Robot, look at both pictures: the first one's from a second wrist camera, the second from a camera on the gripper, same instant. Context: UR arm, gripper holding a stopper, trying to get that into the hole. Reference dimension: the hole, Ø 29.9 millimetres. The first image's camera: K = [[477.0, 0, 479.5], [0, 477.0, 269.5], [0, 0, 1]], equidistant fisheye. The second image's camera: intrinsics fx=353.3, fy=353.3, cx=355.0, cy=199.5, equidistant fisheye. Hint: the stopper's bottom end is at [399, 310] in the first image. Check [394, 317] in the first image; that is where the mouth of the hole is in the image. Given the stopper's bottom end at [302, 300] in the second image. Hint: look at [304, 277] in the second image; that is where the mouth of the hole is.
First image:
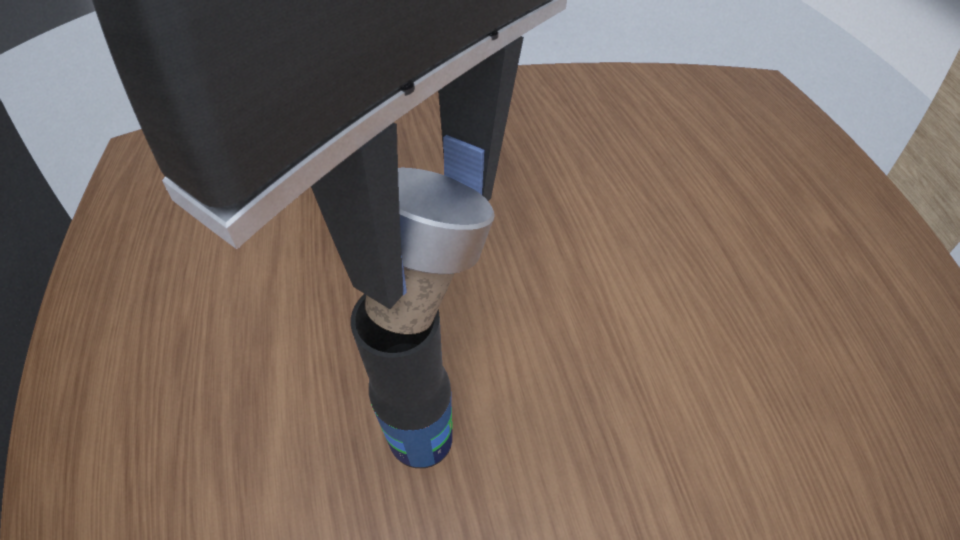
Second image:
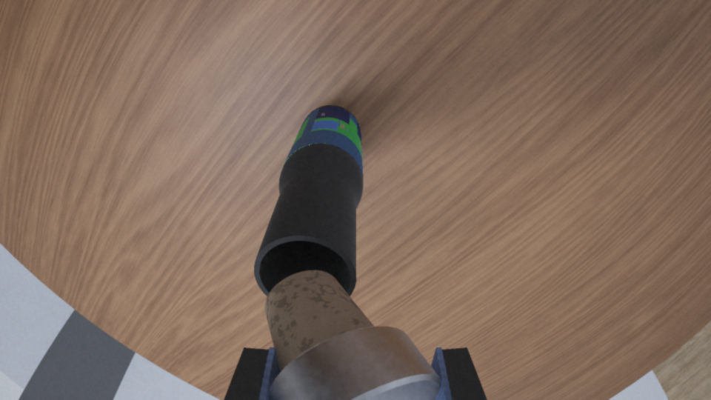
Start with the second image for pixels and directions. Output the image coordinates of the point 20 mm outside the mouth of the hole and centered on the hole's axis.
[296, 324]
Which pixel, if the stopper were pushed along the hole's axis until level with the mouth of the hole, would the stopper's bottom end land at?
[305, 284]
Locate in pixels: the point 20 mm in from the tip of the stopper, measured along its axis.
[327, 349]
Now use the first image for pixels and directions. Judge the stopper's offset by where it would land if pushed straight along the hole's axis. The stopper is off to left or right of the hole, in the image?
Right
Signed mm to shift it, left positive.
2.1 mm
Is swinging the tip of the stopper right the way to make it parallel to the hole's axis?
Yes
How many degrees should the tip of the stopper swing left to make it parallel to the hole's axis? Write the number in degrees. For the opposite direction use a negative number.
-20.5
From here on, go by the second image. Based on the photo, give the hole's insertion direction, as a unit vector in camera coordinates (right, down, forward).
[0.00, -0.49, 0.87]
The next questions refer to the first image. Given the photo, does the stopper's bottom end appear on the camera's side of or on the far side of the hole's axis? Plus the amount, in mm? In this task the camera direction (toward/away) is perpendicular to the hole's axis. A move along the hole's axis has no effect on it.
2.2 mm to the camera's side
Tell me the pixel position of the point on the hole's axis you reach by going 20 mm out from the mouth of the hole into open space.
[388, 285]
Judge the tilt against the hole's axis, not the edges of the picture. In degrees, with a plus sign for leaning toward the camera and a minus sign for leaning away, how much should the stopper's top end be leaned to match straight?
+16.3°
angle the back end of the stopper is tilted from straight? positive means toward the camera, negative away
-16.3°
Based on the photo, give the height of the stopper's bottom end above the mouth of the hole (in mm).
7.3
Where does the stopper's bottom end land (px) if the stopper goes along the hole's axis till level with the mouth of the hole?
[401, 321]
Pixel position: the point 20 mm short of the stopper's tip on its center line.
[412, 264]
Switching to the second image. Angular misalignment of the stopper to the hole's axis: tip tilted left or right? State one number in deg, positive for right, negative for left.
-25.8
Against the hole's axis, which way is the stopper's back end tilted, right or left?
Right
